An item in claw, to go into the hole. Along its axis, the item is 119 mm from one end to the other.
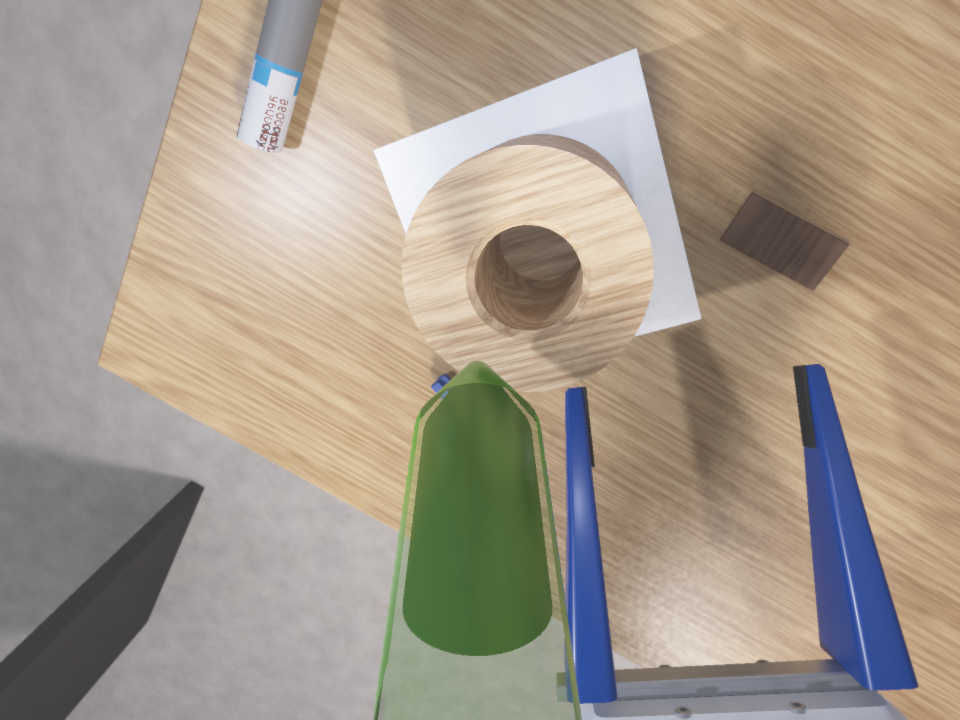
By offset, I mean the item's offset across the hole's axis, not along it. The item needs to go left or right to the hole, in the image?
Right
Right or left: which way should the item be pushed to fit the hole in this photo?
It should be pushed to the right.
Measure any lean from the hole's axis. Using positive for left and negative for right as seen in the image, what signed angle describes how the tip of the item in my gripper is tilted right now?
11.8°
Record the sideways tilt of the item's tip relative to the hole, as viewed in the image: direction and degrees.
Left, 11.8°
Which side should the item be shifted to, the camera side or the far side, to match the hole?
The camera side, 20.1 mm.
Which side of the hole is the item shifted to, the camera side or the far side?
The far side, 20.1 mm.
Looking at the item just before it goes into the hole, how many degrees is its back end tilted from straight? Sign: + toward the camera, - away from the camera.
-6.1°
